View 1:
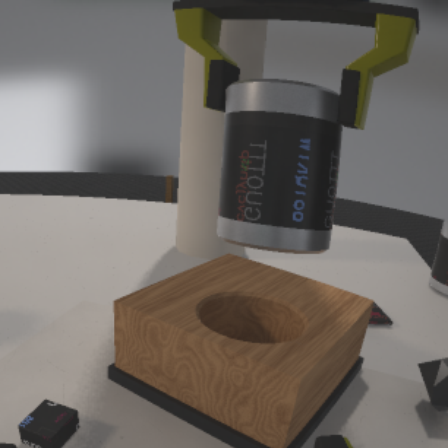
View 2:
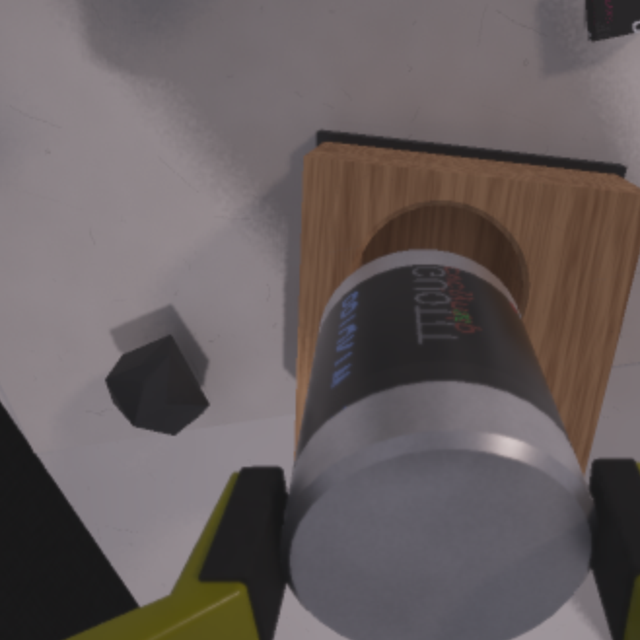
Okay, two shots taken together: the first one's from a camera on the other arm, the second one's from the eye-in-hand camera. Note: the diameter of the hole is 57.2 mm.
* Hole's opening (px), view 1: (252, 314)
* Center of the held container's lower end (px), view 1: (272, 242)
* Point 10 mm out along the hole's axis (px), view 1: (254, 297)
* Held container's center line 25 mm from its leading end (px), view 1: (277, 192)
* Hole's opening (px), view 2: (439, 291)
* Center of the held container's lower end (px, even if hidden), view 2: (420, 340)
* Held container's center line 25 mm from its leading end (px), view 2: (425, 393)
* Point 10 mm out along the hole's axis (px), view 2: (439, 301)
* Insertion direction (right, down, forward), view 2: [0.00, -0.39, 0.92]
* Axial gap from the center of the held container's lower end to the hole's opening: 41 mm
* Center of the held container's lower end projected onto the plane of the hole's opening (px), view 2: (422, 291)
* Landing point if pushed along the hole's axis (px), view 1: (262, 317)
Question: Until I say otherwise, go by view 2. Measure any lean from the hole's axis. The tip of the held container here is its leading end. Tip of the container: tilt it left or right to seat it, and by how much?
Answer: Right by 3°
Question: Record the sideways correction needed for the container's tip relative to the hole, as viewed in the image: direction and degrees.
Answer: Right, 3°
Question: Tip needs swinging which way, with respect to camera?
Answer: Away from the camera.
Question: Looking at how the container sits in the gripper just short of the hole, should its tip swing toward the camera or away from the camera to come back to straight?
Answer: Its tip should swing 7° away from the camera.
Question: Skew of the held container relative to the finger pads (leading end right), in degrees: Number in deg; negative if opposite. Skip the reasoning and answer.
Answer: -3
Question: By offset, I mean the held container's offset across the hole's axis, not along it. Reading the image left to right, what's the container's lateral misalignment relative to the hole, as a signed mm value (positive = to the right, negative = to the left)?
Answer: -6 mm
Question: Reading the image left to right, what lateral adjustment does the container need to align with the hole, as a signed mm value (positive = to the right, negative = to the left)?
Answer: +6 mm
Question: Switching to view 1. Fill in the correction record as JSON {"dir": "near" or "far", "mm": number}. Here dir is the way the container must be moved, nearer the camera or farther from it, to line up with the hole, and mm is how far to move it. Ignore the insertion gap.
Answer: {"dir": "far", "mm": 2}
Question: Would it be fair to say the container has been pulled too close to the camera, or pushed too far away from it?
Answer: pulled
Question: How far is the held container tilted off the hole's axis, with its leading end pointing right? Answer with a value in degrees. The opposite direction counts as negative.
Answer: 1
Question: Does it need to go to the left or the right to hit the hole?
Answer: left
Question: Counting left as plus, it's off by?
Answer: -5 mm
